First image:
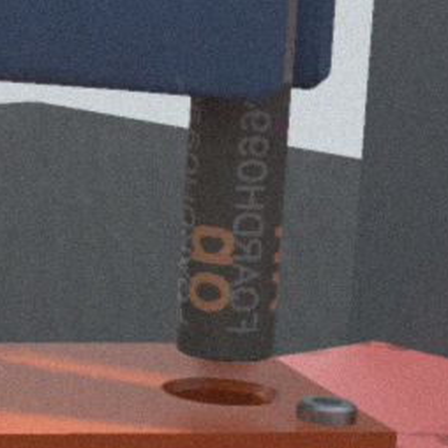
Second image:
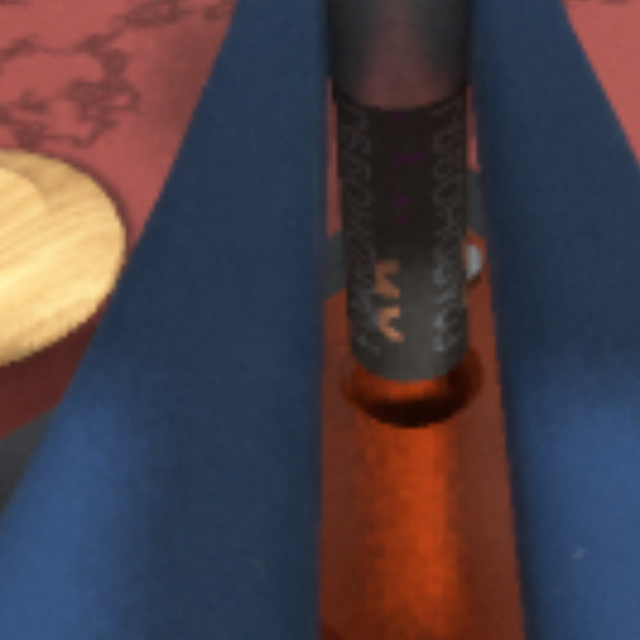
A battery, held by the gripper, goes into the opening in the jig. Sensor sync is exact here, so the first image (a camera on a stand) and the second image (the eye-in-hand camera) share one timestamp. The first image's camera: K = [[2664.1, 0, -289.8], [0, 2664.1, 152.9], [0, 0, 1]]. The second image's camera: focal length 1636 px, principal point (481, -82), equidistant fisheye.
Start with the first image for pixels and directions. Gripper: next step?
It's lined up and straight, so guide it straight in.
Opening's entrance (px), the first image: (221, 391)
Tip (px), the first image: (223, 353)
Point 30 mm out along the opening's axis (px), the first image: (240, 118)
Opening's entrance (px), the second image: (410, 374)
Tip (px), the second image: (409, 341)
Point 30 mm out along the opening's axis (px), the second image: (400, 111)
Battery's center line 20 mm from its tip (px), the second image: (403, 168)
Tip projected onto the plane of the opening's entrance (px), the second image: (410, 374)
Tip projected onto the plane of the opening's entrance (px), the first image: (221, 391)
